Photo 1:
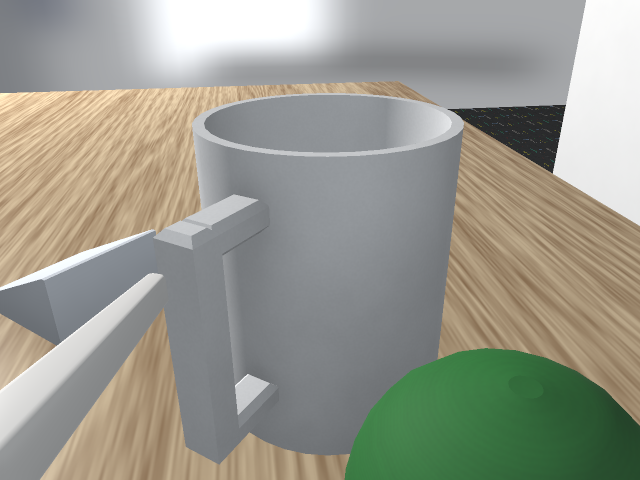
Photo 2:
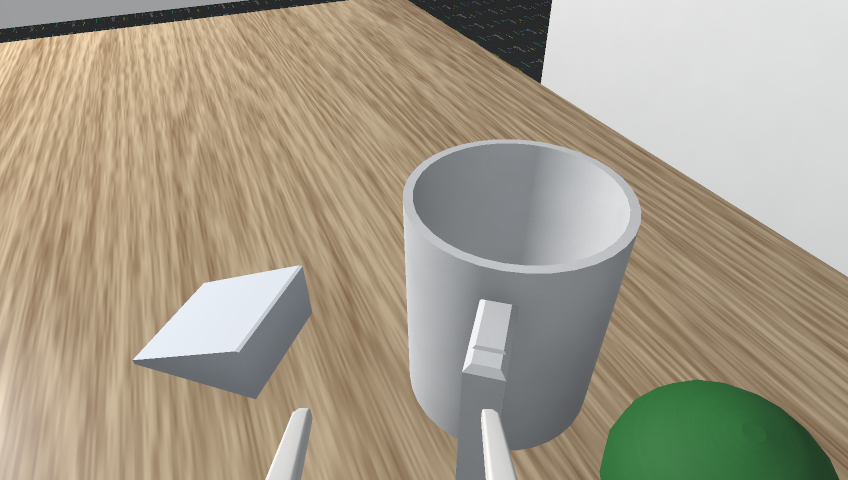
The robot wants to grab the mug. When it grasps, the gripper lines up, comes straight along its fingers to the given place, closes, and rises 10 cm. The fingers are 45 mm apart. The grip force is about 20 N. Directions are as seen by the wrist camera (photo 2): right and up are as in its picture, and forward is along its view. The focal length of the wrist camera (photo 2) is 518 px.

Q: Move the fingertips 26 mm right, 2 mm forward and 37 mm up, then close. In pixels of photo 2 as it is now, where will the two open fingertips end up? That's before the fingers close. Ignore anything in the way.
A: (408, 272) and (576, 272)

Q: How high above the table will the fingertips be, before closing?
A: 106 mm

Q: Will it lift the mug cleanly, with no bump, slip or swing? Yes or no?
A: No

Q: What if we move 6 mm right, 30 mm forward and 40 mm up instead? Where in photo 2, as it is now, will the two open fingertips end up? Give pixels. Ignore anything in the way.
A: (349, 258) and (488, 258)

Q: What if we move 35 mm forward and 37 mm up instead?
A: (334, 266) and (469, 267)
